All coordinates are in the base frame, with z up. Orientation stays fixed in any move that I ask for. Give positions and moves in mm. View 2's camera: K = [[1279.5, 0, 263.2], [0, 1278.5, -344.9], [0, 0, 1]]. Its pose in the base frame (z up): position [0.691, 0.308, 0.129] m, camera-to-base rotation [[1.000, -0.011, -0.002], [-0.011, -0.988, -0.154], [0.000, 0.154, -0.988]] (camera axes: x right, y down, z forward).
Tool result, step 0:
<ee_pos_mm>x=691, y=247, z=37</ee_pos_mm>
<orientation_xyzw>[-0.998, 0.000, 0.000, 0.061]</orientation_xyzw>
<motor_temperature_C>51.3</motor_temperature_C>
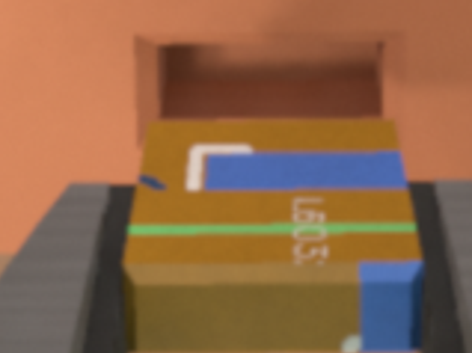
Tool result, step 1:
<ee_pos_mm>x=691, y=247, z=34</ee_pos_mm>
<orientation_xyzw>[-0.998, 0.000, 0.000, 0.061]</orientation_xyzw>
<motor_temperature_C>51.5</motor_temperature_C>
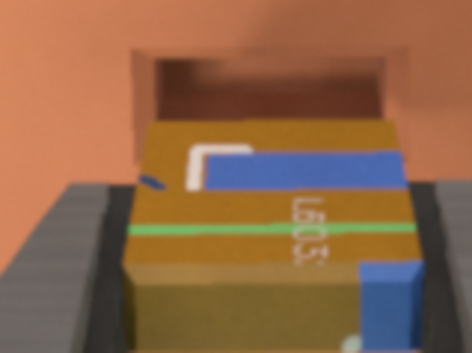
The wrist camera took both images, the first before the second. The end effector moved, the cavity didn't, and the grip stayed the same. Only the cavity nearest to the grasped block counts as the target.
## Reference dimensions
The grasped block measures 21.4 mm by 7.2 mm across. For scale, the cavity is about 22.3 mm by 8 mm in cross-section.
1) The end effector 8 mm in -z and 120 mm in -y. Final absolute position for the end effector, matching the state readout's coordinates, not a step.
x=691, y=127, z=26
